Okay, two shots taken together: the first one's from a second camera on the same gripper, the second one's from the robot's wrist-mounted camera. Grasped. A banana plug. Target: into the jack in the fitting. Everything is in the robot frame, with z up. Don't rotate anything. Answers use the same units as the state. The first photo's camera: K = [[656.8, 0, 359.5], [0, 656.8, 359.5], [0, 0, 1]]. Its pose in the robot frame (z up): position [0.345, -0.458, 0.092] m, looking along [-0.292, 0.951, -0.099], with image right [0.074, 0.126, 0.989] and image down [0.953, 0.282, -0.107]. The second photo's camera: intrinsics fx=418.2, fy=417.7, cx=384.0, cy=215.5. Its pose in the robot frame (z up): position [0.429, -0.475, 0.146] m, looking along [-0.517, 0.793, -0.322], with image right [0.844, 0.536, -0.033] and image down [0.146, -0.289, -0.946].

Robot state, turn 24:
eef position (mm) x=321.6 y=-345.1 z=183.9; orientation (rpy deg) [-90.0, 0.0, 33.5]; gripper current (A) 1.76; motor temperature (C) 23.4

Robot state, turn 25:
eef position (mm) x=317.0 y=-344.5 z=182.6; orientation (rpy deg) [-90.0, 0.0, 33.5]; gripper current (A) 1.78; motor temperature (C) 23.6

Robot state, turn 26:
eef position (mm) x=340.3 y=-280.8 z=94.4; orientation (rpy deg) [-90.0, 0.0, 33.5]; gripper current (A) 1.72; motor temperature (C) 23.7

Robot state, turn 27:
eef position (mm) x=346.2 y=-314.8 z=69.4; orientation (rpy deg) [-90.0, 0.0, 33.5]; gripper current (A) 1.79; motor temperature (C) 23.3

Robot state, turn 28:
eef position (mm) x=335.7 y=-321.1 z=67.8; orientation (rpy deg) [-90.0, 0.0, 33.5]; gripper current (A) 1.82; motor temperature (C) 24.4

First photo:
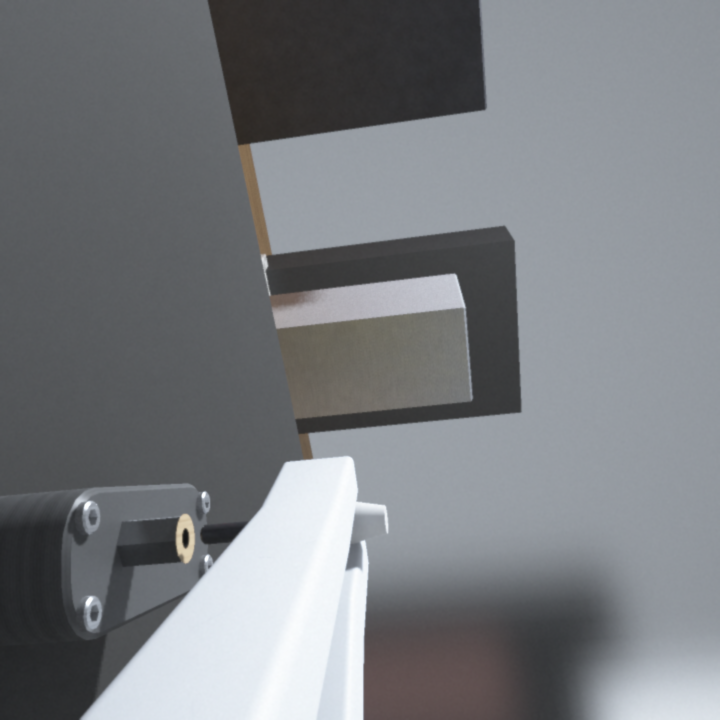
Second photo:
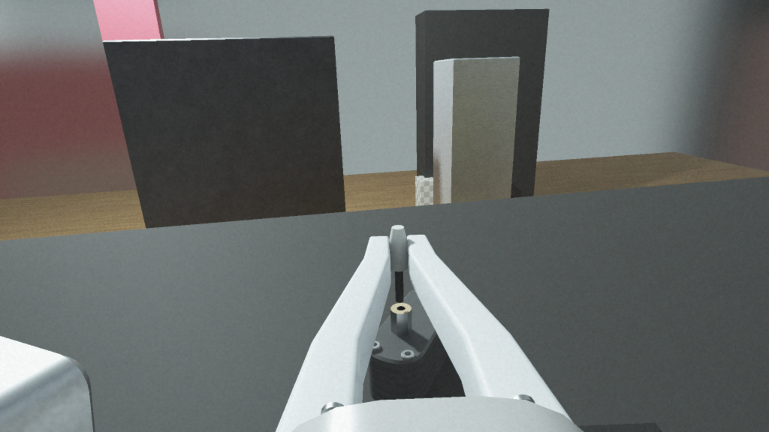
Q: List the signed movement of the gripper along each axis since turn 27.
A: x=-10.5 y=-6.3 z=-1.6
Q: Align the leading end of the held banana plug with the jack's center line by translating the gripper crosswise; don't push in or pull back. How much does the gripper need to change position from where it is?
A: x=0.4 y=0.5 z=0.0
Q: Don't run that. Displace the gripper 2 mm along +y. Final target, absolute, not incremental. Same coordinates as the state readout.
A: x=335.7 y=-319.1 z=67.8
